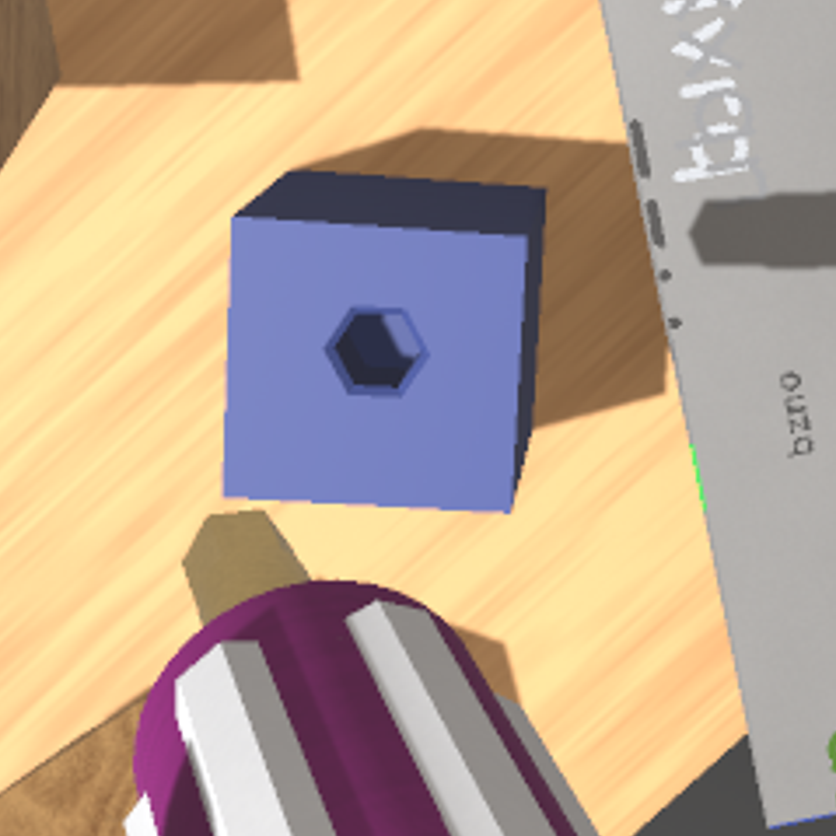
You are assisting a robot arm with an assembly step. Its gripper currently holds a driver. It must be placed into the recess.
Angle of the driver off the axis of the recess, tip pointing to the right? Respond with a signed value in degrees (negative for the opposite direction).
-19

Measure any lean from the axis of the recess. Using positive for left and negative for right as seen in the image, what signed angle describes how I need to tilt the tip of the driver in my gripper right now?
-19°

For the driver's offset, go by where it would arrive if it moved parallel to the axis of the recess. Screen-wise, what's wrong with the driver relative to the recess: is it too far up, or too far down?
It's too far down on the screen.

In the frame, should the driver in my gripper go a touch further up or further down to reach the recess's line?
up

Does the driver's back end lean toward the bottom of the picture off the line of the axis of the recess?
yes

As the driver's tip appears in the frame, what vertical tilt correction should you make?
Tip tilted down

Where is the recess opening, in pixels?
[376, 351]

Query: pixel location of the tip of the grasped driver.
[236, 552]

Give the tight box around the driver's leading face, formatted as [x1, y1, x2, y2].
[190, 513, 281, 592]

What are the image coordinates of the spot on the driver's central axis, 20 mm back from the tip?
[275, 646]

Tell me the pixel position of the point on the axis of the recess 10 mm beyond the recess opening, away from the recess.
[365, 370]

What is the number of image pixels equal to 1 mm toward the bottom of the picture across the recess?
8.4

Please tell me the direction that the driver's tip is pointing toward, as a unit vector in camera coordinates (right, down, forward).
[-0.42, -0.28, 0.86]

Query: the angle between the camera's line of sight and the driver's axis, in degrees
24 deg

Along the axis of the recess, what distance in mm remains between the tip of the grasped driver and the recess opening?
Can't tell exactly when looking along the axis: roughly 51 to 80 mm. A look from the side would help.

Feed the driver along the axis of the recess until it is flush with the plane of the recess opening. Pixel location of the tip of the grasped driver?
[350, 374]

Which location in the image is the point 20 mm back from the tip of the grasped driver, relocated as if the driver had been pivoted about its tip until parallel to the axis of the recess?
[188, 627]

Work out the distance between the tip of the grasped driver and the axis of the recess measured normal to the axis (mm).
4.1 mm
